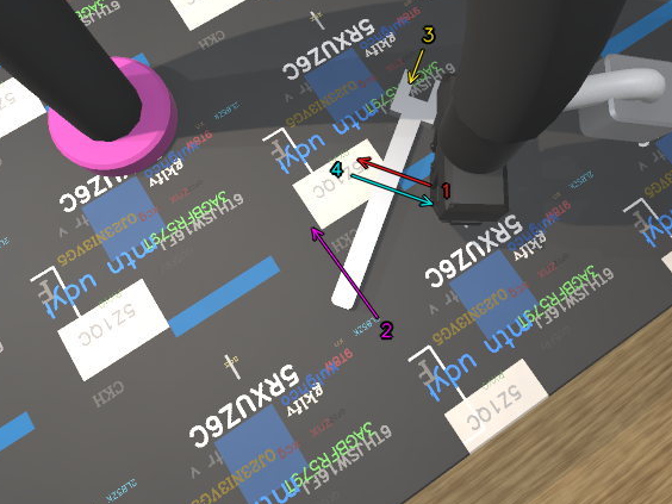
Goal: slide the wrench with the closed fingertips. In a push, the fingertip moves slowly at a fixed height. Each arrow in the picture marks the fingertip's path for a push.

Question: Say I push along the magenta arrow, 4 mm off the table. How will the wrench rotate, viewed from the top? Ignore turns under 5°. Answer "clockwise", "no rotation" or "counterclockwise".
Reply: clockwise
